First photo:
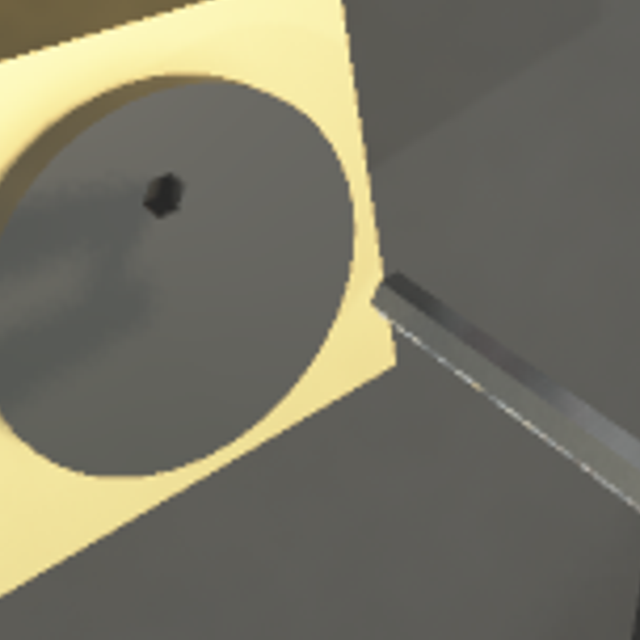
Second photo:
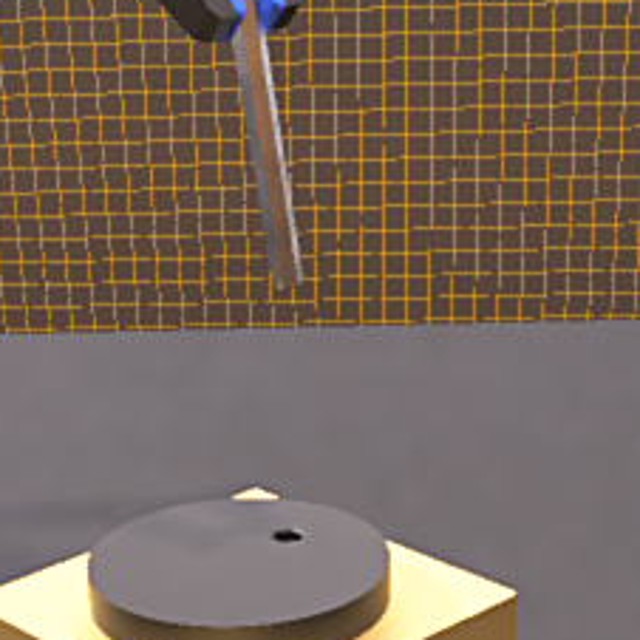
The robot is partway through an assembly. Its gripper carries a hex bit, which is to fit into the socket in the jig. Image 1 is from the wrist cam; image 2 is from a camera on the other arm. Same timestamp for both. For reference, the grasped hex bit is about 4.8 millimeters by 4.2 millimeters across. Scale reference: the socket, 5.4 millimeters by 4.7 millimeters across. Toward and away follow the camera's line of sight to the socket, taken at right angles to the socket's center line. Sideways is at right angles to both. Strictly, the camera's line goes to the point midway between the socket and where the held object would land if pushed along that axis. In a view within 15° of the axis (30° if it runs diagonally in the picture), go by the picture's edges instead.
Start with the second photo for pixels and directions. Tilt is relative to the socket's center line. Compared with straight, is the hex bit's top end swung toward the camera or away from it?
The top end is swung toward the camera.
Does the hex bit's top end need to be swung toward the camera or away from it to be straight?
The top end needs to be swung away from the camera.
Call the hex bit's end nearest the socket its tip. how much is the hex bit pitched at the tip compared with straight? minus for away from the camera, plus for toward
-7.4°
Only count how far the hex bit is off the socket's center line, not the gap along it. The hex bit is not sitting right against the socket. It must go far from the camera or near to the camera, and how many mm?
Far from the camera, by 2.1 mm.
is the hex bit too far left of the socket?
no
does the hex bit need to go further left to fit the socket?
yes
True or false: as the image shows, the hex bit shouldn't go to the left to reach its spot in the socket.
False
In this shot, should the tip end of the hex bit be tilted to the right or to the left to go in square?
It should be tilted to the left.
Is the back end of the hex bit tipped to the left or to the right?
left
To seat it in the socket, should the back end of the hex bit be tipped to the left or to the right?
right
